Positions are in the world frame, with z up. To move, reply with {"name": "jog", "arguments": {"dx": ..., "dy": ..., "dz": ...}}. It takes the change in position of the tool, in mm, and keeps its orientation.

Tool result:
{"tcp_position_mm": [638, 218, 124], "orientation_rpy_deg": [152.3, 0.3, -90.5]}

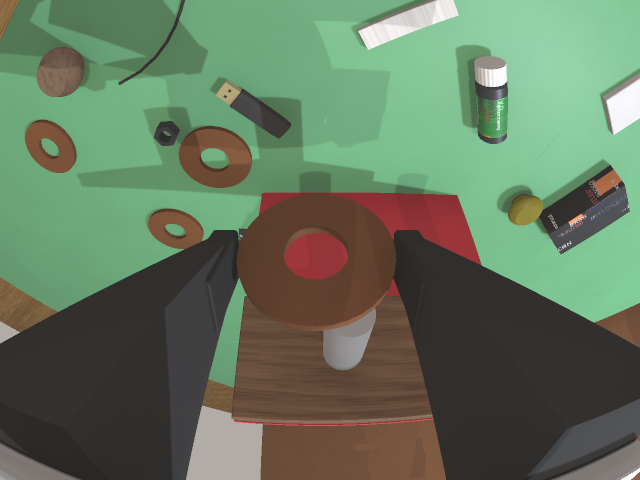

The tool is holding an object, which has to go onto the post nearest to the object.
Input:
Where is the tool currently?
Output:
[638, 218, 124]
